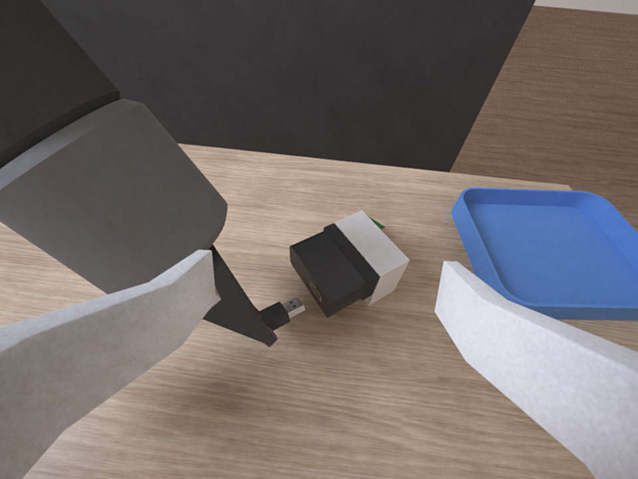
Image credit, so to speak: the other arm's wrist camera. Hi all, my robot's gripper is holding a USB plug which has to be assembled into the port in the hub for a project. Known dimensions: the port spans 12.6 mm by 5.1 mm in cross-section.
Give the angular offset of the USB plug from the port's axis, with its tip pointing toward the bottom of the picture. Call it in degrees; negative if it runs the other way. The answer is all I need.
1
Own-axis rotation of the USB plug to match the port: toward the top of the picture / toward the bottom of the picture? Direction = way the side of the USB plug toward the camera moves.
Down
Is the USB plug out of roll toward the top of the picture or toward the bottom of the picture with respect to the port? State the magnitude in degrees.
28° up
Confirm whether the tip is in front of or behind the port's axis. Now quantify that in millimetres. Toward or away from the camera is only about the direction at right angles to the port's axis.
Unclear from this view: somewhere between 3 mm in front and 8 mm behind. A closer look or another angle would help.
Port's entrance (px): (315, 291)
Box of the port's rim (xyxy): [310, 282, 320, 300]
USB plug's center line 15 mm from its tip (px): (280, 313)
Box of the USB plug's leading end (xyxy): [296, 296, 305, 310]
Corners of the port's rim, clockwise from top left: (310, 282), (320, 296), (320, 300), (310, 286)
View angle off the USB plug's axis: 78°
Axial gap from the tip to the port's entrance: 11 mm
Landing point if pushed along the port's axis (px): (315, 295)
